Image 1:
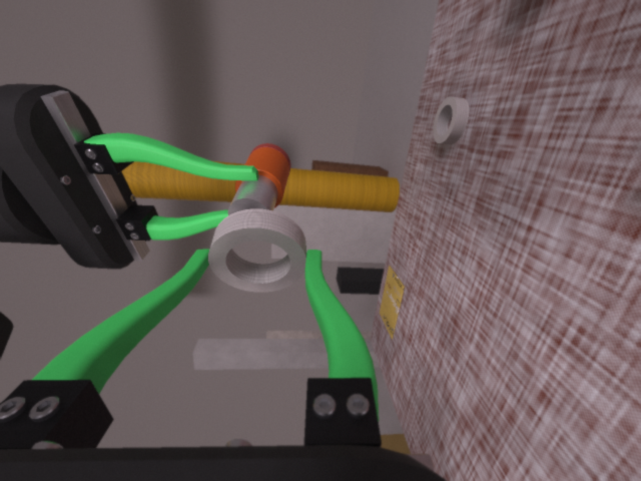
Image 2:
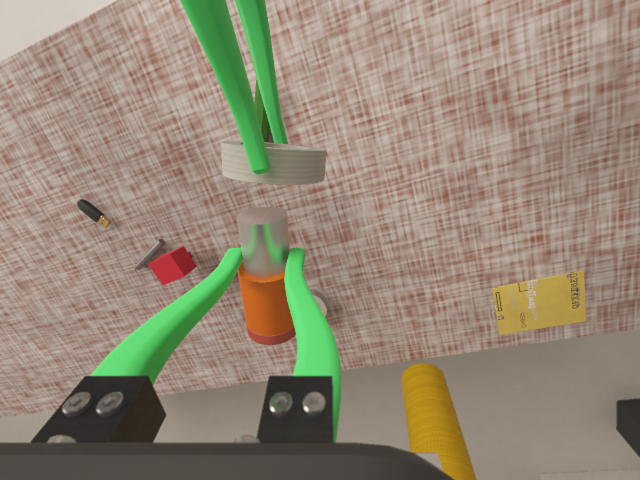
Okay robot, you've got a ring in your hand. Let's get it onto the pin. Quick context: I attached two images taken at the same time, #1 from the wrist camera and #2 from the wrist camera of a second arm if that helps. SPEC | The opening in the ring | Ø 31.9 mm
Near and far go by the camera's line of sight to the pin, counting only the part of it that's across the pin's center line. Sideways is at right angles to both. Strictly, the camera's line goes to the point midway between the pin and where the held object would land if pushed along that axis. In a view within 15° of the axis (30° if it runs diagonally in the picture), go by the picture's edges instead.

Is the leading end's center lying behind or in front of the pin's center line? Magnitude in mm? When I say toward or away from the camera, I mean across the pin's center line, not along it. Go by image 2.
behind, 8 mm
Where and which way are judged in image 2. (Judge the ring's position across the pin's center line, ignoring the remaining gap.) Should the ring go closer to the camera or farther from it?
Closer
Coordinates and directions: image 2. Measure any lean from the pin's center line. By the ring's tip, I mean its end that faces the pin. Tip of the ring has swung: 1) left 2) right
1
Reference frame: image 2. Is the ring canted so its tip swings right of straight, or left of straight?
Left
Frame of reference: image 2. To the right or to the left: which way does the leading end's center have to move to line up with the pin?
left
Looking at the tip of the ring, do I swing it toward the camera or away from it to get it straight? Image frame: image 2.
Away
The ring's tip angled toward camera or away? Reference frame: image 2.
toward
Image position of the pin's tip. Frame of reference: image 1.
x=249, y=216
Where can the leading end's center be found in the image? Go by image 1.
x=261, y=244
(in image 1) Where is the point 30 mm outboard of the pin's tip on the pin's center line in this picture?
x=235, y=251
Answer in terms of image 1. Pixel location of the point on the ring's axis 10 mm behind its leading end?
x=259, y=257
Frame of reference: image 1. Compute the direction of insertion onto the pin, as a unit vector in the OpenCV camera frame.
[0.01, -0.64, 0.77]
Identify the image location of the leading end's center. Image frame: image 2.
x=275, y=175
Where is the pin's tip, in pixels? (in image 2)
x=262, y=214
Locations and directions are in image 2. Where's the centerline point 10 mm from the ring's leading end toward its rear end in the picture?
x=275, y=154
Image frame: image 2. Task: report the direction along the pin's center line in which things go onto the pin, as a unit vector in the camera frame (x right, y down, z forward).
[0.00, 0.90, 0.44]
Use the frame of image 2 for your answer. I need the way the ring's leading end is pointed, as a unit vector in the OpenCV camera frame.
[-0.08, 0.93, 0.35]
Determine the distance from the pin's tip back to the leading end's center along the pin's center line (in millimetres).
17 mm
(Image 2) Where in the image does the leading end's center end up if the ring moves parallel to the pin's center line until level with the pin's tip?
x=277, y=208
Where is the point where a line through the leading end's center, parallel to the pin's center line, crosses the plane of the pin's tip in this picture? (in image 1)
x=266, y=225
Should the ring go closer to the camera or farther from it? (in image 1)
Closer
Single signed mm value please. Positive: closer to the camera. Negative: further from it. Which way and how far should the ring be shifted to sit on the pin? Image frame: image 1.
2
